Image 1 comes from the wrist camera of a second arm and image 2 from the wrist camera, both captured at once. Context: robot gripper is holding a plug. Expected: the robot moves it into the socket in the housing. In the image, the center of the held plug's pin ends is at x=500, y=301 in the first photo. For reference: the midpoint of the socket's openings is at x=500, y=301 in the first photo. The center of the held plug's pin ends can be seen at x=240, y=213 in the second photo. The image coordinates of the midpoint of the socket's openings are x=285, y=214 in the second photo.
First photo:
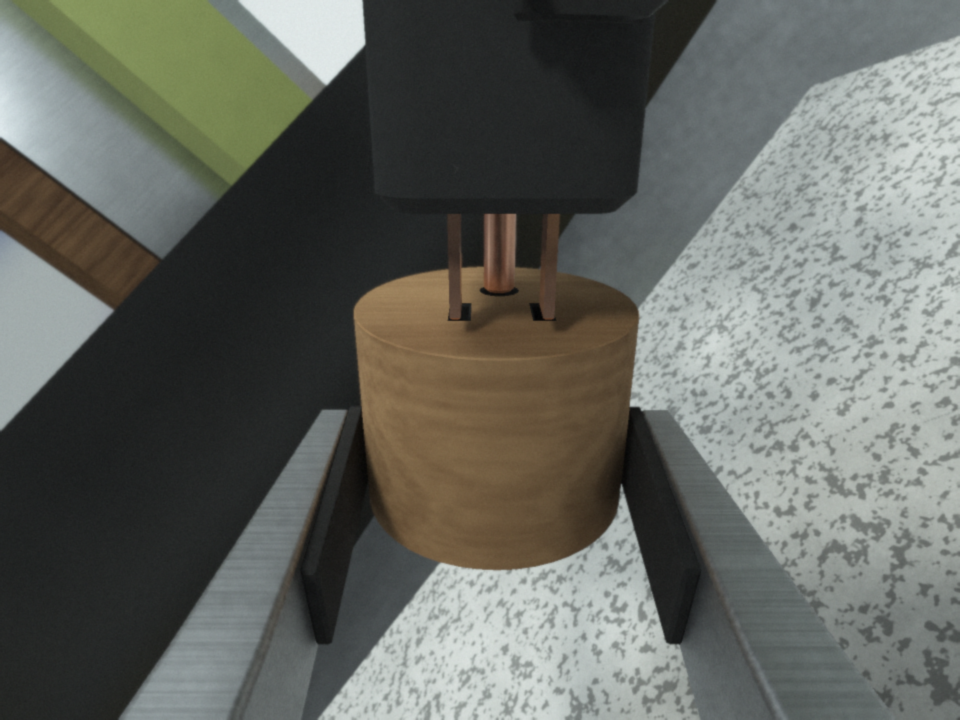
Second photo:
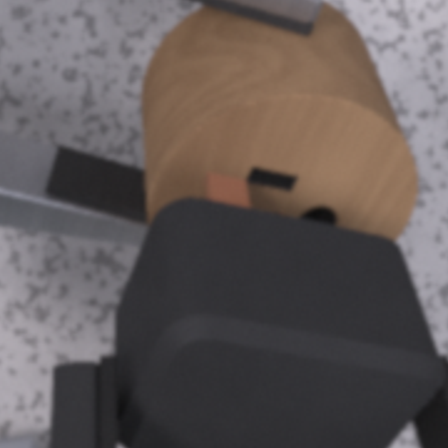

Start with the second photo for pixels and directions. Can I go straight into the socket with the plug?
Not yet. Move the plug 7.2 mm right and 4.6 mm farther from the camera. Then slide it straight in.
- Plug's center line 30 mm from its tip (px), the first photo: x=503, y=77
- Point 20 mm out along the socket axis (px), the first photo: x=501, y=173
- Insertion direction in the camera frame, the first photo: [0.00, 0.91, 0.41]
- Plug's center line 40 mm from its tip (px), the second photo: x=273, y=409
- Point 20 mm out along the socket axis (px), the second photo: x=305, y=299
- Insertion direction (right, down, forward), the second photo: [0.00, -0.70, 0.72]
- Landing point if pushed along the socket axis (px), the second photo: x=238, y=202
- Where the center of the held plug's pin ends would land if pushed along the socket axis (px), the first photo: x=499, y=319
